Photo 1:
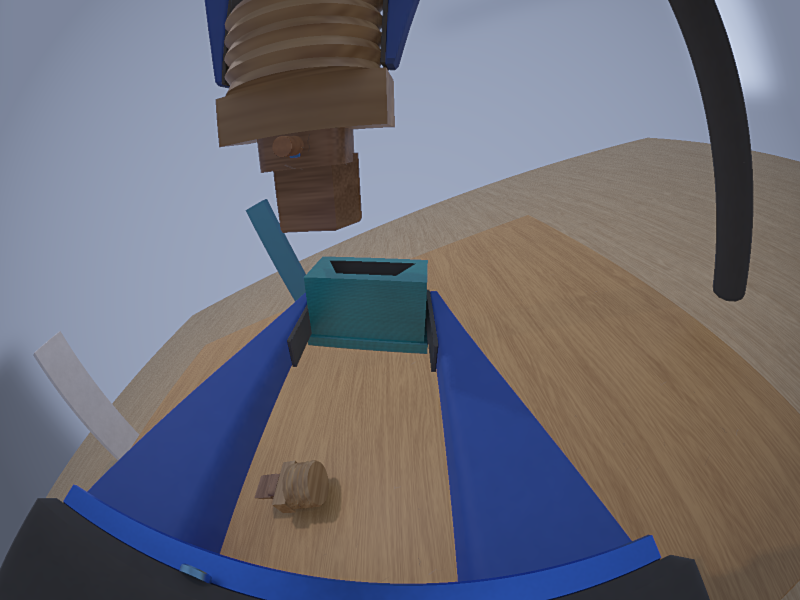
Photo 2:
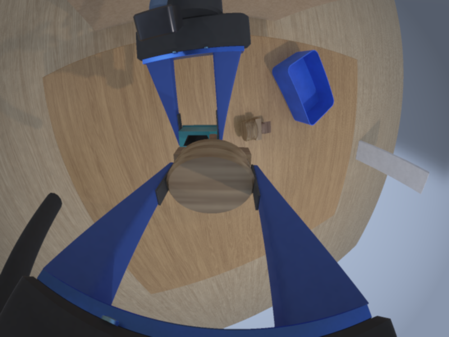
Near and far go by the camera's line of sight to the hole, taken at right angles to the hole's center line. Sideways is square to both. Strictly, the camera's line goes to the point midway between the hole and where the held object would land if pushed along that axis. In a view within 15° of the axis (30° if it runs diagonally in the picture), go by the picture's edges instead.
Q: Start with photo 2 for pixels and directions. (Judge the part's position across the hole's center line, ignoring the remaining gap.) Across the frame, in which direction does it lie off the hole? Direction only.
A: right
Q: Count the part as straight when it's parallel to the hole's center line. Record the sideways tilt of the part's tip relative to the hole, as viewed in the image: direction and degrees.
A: Left, 2°
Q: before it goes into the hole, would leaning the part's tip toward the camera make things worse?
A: no
